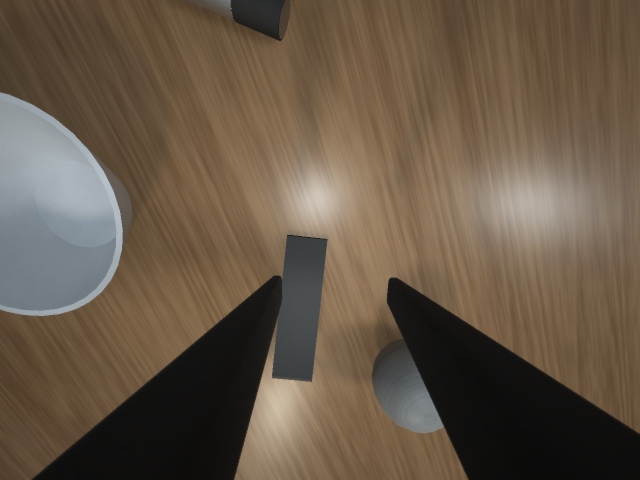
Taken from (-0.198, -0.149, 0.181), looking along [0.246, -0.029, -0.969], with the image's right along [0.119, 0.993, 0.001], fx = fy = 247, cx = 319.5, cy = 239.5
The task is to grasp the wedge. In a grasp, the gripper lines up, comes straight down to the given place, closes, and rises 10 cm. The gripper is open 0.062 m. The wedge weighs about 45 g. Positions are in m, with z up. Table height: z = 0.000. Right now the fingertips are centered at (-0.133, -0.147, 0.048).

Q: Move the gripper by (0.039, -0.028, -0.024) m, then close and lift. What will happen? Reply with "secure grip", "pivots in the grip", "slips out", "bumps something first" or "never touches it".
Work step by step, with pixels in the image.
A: Open fingertips: (256, 327) and (342, 329)
Their height above the table: 0.024 m
Way in: clear.
Between the pads: nothing. They close 0.004 m short of it.
Answer: never touches it

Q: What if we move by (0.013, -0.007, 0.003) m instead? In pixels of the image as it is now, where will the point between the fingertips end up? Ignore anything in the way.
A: (324, 312)

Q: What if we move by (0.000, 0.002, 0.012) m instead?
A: (339, 298)

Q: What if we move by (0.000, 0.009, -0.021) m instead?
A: (346, 274)

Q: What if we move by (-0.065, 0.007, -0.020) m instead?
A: (333, 173)

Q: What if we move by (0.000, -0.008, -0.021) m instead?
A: (321, 277)

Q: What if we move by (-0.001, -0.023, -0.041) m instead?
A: (300, 267)
